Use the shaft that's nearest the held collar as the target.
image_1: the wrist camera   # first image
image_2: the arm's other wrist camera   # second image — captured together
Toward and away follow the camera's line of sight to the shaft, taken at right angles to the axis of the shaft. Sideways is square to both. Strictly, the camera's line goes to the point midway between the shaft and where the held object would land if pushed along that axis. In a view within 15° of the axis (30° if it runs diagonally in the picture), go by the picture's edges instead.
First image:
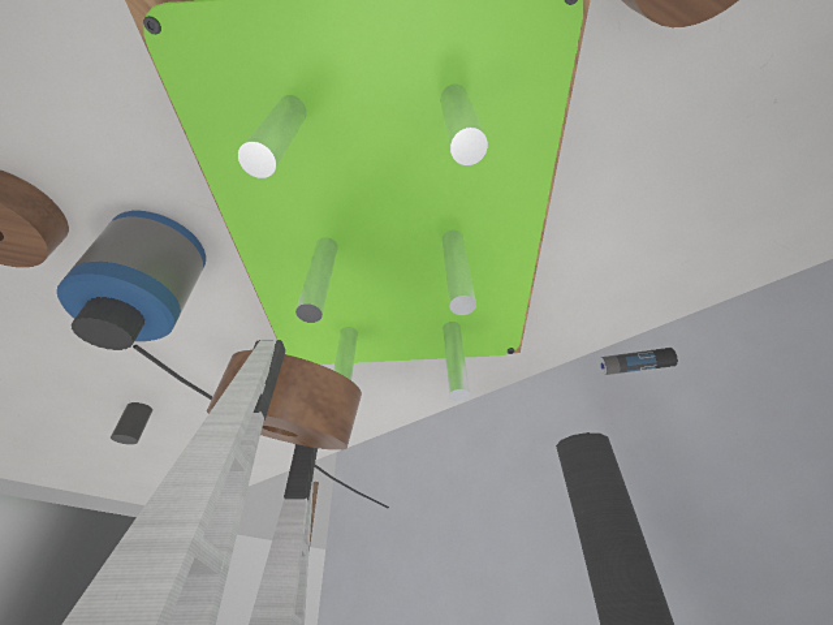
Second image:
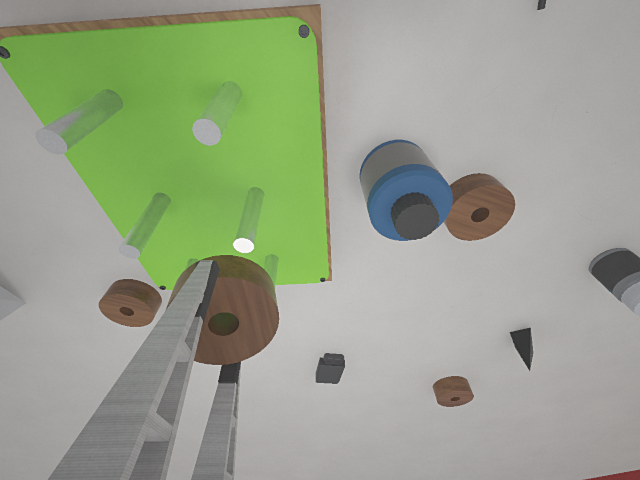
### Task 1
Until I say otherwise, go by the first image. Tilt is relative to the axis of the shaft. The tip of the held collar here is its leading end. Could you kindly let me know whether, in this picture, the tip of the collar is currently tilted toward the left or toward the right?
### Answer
The tip is tilted toward the right.

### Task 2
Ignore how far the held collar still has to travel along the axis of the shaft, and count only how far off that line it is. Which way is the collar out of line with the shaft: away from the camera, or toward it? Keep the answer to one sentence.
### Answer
It is out of line toward the camera.

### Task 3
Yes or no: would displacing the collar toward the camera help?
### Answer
No

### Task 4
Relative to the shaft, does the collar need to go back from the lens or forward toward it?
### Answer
Back from the lens, 1.7 mm.

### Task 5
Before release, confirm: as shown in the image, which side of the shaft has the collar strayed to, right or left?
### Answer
Right

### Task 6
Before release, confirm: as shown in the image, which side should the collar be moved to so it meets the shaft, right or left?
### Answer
Left

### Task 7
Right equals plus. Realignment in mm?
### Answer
-2.2 mm

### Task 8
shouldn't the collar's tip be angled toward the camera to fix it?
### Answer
no

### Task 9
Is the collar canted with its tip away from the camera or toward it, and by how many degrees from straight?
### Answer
Tip toward the camera, 20°

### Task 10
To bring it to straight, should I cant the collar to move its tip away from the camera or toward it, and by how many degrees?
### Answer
Tip away from the camera, 20°
